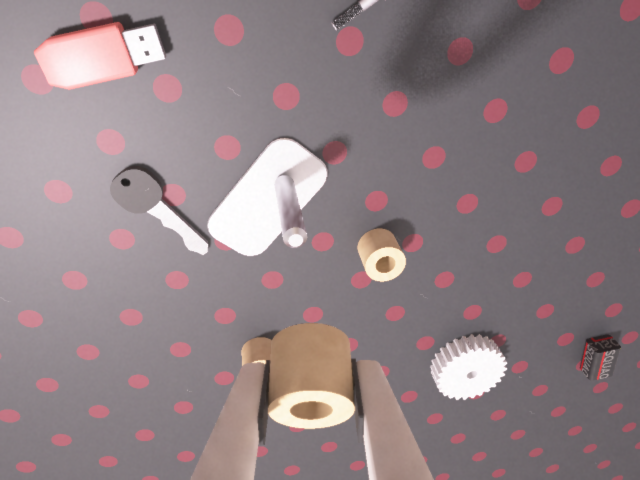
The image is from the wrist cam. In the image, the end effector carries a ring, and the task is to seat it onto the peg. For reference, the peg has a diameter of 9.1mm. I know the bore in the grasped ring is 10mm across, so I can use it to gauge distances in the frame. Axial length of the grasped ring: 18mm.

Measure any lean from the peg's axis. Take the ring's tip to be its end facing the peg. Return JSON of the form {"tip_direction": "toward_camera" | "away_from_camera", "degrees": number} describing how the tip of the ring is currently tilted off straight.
{"tip_direction": "toward_camera", "degrees": 13}
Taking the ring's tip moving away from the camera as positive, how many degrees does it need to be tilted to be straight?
13°
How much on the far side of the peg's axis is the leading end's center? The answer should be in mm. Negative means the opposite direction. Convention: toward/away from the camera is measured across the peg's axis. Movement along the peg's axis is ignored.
-8.6
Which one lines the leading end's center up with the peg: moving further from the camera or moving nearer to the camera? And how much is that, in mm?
8.6 mm further
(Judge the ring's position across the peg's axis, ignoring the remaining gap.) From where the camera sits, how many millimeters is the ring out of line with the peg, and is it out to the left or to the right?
1.7 mm, to the left
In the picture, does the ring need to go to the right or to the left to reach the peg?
It needs to go to the right.
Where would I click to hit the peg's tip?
[295, 240]
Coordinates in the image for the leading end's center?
[310, 344]
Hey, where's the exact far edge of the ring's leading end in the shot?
[316, 363]
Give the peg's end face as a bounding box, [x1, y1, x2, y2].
[288, 234, 302, 246]
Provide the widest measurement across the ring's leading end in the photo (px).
78
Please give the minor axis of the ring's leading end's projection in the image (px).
42
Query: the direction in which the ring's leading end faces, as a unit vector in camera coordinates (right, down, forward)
[-0.02, -0.73, 0.68]
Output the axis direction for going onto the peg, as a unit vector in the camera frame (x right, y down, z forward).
[-0.15, -0.53, 0.83]
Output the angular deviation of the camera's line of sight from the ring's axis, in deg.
59
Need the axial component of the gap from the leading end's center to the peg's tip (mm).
62.1
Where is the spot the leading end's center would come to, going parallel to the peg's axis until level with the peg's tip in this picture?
[287, 221]
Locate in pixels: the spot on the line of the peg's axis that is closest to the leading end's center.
[321, 366]
